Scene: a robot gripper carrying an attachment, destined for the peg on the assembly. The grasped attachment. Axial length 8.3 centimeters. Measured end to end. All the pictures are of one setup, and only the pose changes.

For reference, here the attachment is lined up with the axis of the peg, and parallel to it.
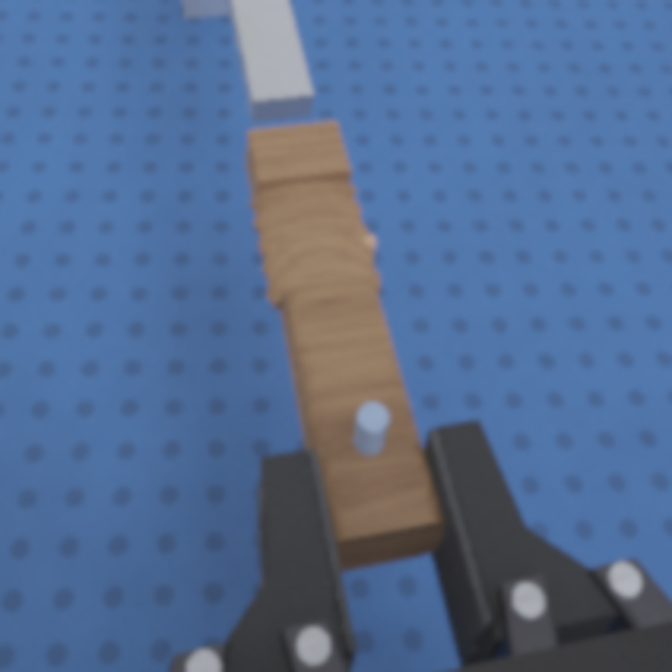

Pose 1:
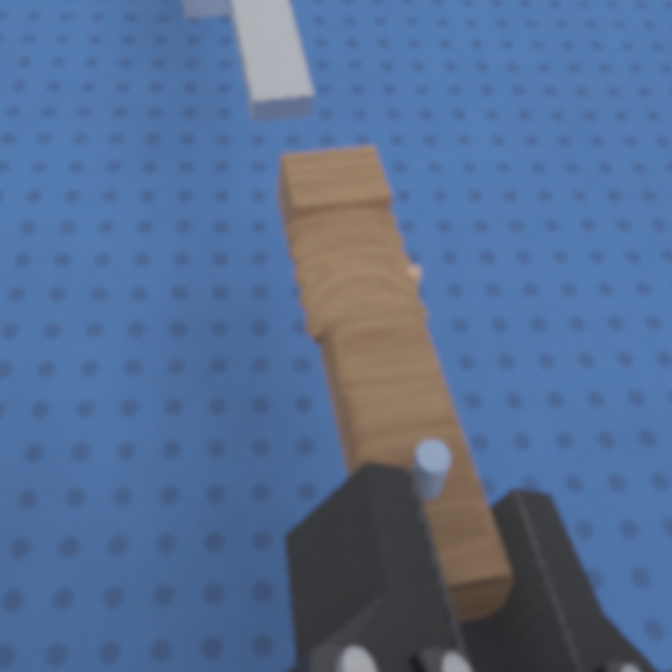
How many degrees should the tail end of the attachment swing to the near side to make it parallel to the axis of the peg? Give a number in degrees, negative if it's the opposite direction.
-4

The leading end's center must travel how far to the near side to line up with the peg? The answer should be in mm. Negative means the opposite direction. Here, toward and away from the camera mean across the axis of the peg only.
-6

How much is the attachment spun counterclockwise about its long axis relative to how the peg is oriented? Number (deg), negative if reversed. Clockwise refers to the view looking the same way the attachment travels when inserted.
-2

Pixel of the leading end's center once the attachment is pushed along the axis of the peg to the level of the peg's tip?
[302, 83]

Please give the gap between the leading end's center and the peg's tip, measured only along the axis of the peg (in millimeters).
24 mm

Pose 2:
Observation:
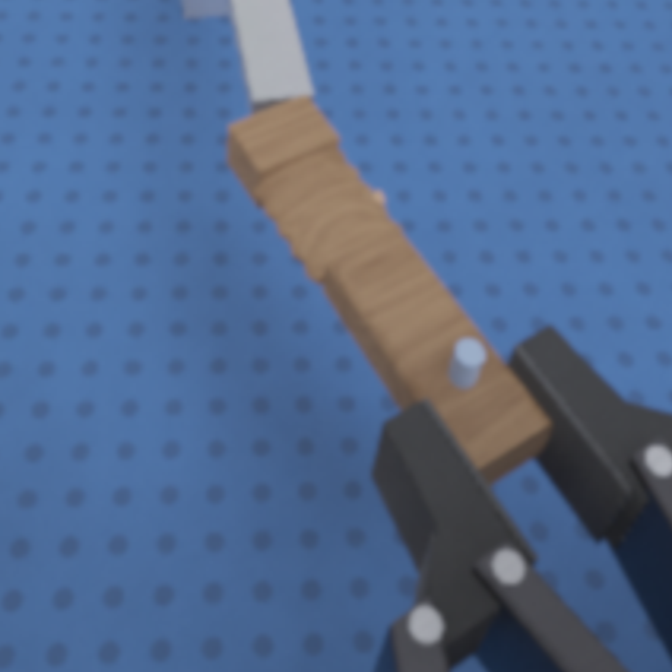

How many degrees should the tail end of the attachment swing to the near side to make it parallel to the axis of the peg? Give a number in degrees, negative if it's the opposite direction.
+5

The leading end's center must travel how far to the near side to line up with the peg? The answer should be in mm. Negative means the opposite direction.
-1

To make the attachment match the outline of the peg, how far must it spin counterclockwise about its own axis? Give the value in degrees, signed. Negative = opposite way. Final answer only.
0

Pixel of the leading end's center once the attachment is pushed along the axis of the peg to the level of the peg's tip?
[262, 109]

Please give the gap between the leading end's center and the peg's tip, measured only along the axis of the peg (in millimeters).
5 mm

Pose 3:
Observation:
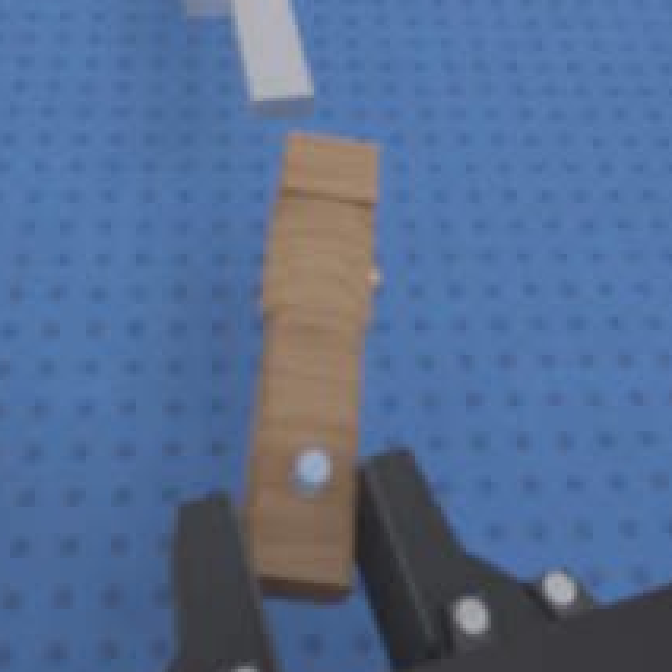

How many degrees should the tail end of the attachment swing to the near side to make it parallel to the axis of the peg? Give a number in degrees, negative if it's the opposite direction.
+2

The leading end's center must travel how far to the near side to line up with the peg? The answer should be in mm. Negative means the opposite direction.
+1

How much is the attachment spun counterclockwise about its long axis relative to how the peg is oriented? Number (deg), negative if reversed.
-6

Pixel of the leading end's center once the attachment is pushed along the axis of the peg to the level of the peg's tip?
[316, 104]

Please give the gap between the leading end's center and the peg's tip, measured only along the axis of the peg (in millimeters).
14 mm

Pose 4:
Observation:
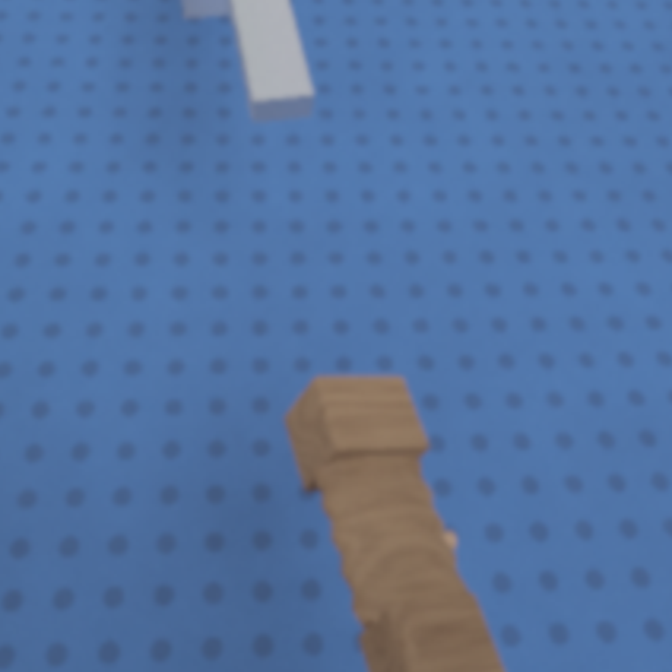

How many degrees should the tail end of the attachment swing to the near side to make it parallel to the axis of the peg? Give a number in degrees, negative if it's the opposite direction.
0

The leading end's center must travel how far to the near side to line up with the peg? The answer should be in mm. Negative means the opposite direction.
+5

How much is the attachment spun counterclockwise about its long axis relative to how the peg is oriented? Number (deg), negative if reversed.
-24

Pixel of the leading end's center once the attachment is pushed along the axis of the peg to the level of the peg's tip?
[280, 123]

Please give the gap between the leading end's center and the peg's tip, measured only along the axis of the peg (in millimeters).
65 mm

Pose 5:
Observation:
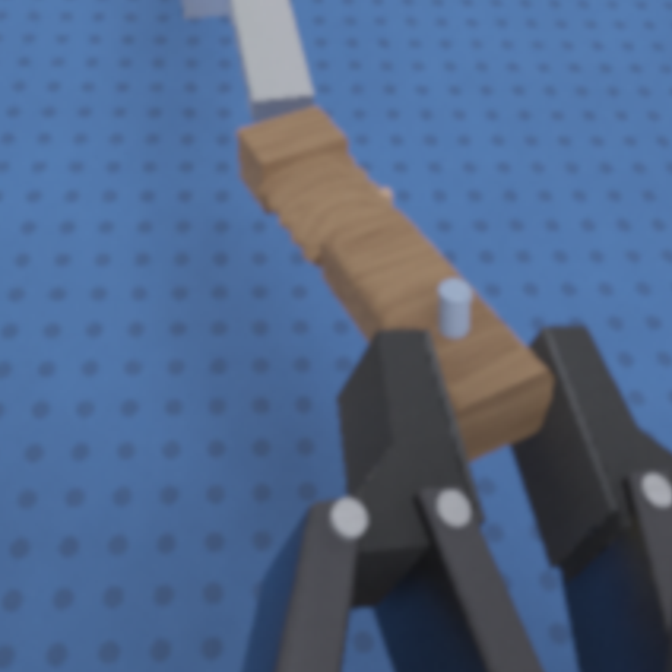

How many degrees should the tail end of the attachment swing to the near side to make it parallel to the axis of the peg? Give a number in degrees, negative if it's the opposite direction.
-13

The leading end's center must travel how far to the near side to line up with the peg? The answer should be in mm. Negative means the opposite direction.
+1

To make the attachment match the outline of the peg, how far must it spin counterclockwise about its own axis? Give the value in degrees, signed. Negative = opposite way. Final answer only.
0

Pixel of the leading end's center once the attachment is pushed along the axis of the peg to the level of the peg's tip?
[273, 114]

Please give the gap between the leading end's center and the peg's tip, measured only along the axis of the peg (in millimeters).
8 mm
